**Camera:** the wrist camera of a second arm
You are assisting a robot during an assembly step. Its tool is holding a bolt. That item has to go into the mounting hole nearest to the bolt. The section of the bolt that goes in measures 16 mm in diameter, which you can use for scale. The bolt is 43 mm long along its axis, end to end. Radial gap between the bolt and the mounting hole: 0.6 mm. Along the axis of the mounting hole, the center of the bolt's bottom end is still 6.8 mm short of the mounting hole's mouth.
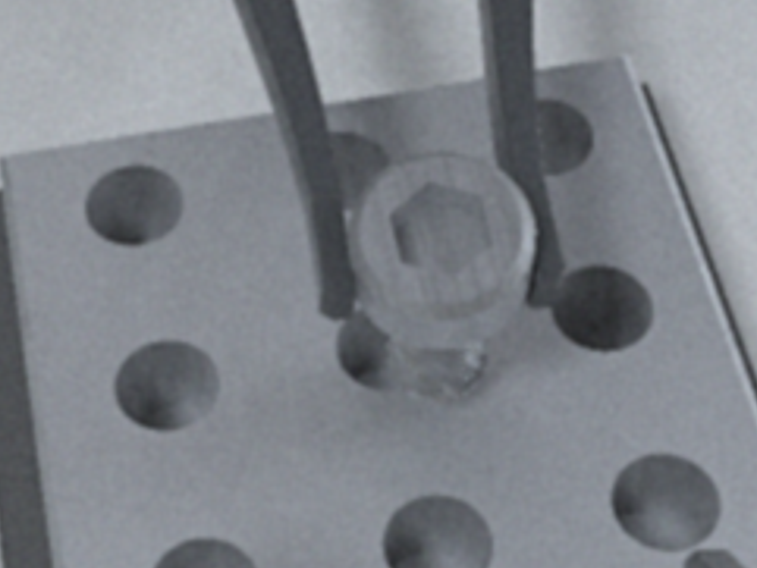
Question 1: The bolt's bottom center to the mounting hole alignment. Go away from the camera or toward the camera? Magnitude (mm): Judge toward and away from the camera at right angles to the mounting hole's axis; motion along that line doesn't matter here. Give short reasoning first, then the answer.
Bottom at (437, 357), mounting hole at (387, 346)
Gap along the axis ≈ 6.8 mm
Pushed straight in, it lands at (435, 379)
Its miss has a component of 29.7 px toward the camera
Scale that way ≈ 5.28 px/mm
Offset = 29.7 / 5.28 = 5.6 mm
Answer: 5.6 mm away

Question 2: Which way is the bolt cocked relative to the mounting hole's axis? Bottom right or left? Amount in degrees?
2° right

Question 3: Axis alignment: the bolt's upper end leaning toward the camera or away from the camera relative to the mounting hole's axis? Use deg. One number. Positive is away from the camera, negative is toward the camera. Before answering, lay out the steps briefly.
Bottom at (437, 357)
30 mm back along its center line: (439, 273)
If it were straight, that would be at (449, 246)
The difference has a component of 25.8 px toward the camera
At about 5.93 px/mm, that's 25.8 / 5.93 = 4.4 mm
Its upper end leans asin(4.4 / 30) = 8° that way, so its bottom points away from the camera
Answer: -8

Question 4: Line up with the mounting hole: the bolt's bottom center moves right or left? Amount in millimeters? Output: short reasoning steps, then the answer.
Bottom at (437, 357), mounting hole at (387, 346)
Gap along the axis ≈ 6.8 mm
Pushed straight in, it lands at (435, 379)
Its miss has a component of 50.7 px right
Scale that way ≈ 6.15 px/mm
Offset = 50.7 / 6.15 = 8.2 mm
Answer: 8.2 mm left

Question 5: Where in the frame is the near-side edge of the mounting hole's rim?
(383, 391)

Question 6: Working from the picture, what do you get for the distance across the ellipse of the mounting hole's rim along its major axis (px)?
104

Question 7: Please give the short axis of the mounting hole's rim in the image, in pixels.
89

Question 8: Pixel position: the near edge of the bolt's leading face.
(434, 400)

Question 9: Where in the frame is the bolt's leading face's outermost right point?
(483, 360)

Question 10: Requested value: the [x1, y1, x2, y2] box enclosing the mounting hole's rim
[335, 302, 439, 391]

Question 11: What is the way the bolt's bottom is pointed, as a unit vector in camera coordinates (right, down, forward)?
[0.05, 0.30, 0.95]

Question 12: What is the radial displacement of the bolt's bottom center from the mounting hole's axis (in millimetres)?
10.0
